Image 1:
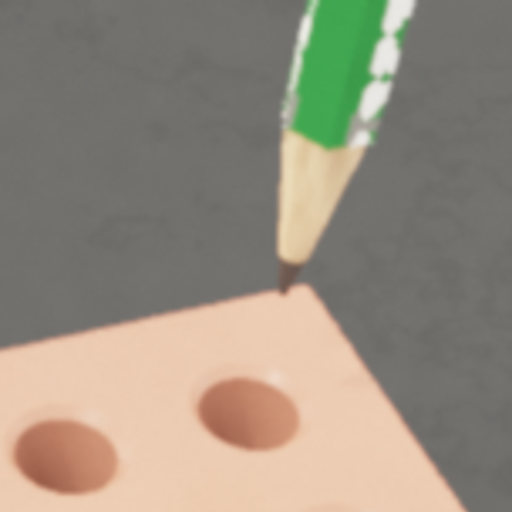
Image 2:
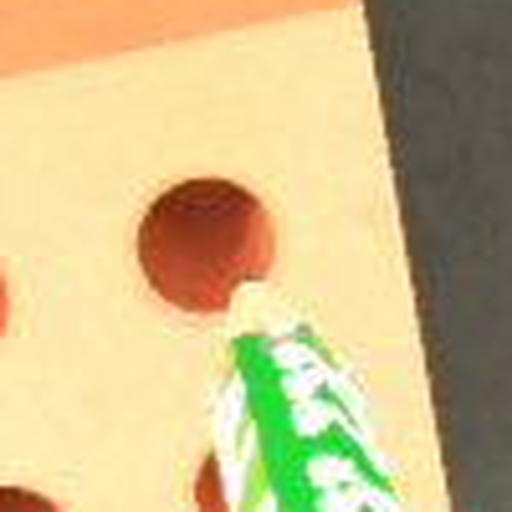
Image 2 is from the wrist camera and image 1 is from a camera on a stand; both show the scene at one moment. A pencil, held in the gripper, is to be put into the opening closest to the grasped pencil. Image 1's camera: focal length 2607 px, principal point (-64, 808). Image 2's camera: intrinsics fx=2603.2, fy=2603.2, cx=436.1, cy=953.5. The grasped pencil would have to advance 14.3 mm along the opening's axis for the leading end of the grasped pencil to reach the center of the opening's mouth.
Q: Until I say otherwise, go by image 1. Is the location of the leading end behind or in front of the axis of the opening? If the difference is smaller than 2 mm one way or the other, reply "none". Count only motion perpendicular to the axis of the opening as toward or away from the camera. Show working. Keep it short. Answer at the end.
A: Image 1: leading end at (282, 293), opening at (251, 406)
Image 2: leading end at (245, 274), opening at (208, 251)
Let g be the gap along the axis, d the offset away from image 1's camera, and s the offset to the right in image 1
s ≈ 0.1 mm
In image 1 it looks 13.0 mm out along the axis: 0.73 g + 0.68 d = 13.0
In image 2 it looks 2.4 mm out along the axis: 0.35 g - 0.73 d + 0.59 s = 2.4
Solving: g = 14.4 mm, d = 3.7 mm
=> Behind
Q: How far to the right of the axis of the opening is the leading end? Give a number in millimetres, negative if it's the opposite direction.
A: 0.1
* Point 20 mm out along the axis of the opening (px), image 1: (286, 276)
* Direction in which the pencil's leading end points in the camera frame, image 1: [-0.10, 0.61, 0.79]
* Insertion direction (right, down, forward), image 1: [-0.10, 0.60, 0.80]
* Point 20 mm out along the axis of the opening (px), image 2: (231, 340)
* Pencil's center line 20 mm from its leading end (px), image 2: (272, 368)
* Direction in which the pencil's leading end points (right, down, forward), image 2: [-0.16, -0.56, 0.81]
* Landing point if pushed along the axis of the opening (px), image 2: (228, 213)
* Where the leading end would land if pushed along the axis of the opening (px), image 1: (257, 385)
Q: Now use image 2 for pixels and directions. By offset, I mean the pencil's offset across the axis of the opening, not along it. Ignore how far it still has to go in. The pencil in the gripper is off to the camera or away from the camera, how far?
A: To the camera, 2.7 mm.
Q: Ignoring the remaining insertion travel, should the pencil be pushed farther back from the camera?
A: Yes.
